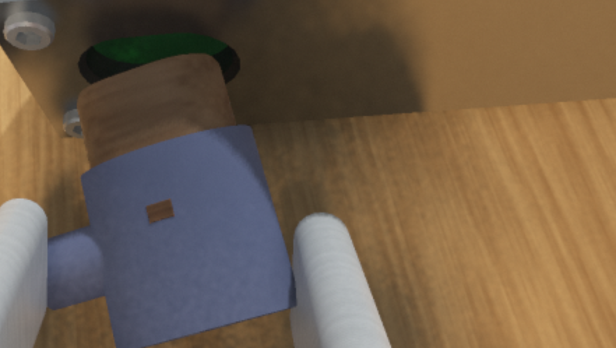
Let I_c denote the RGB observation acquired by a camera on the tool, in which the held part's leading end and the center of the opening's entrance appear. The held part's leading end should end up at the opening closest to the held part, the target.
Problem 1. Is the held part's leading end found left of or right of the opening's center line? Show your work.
Tip at (146, 79), opening at (158, 66)
Gap along the axis ≈ 2.9 mm
Pushed straight in, it lands at (147, 60)
Its miss has a component of 11.7 px left
Scale that way ≈ 7.45 px/mm
Offset = 11.7 / 7.45 = 1.6 mm
Answer: left
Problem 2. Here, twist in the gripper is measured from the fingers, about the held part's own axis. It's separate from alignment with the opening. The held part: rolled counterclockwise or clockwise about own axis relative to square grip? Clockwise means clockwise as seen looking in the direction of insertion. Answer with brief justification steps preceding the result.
Across its tip, its midline runs from (83, 101) to (211, 56)
Square in the fingers, that would run from (77, 96) to (214, 62)
So it's rolled about 18° counterclockwise
Answer: counterclockwise
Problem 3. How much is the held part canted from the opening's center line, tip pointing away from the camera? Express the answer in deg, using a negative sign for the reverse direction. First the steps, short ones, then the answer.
If it were straight, the held part would be seen about 60° from end-on
It's seen about 74° from end-on
Its tail end leans 74 - 60 = 14° farther from the camera, so its tip points closer to the camera
Answer: -14
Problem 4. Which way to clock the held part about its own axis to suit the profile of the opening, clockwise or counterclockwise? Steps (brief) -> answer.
Across its tip, its midline runs from (83, 101) to (211, 56)
Matched to the opening, that would run from (80, 98) to (213, 59)
So it's rolled about 9° counterclockwise
Answer: clockwise
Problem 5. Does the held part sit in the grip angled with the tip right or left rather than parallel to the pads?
left
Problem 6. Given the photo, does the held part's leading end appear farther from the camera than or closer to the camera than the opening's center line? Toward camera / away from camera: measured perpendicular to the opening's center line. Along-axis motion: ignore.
closer
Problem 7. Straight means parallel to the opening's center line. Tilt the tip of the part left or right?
Right
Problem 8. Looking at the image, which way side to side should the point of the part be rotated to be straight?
Right
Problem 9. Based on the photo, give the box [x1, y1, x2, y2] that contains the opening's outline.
[86, 37, 232, 93]
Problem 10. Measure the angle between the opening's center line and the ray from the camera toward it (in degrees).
59
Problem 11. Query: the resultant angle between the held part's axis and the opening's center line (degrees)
21
